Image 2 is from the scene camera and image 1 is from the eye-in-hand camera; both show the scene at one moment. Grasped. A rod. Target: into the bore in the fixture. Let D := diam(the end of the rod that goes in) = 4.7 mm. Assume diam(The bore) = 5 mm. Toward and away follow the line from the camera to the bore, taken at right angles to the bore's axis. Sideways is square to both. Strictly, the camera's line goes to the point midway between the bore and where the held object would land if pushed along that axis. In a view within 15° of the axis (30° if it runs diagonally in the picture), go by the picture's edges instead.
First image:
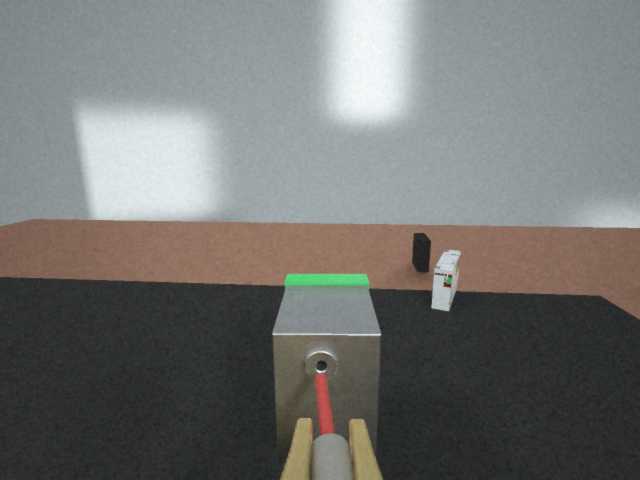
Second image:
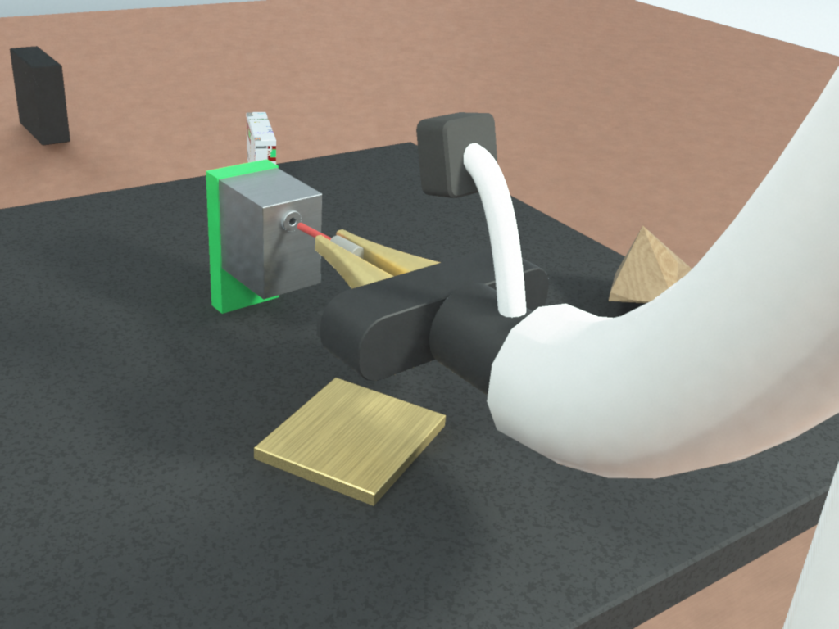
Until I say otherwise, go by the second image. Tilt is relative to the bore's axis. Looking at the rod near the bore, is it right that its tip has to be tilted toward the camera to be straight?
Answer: No
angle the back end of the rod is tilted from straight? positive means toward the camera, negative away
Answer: -4°
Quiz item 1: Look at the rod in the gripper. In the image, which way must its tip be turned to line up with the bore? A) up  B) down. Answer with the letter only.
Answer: A
